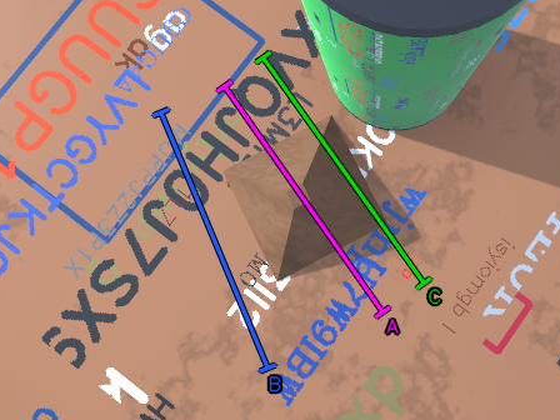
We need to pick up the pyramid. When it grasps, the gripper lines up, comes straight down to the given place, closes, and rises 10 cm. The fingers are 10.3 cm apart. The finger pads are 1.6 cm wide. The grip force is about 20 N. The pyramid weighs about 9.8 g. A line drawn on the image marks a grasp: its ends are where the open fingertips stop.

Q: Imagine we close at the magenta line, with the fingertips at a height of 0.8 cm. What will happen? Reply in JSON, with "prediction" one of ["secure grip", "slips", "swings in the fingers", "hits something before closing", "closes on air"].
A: {"prediction": "slips"}
